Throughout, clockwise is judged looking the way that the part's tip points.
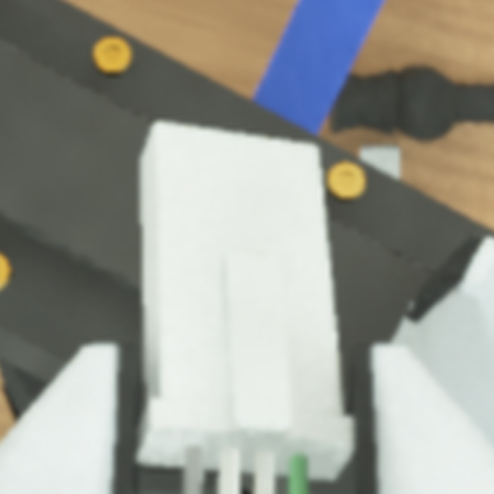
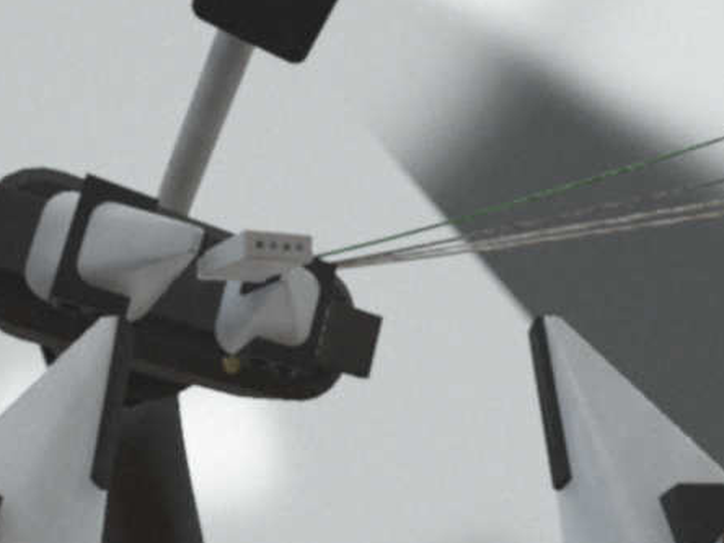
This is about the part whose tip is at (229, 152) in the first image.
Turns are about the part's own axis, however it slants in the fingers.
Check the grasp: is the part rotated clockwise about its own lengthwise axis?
yes
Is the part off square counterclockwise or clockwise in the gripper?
clockwise
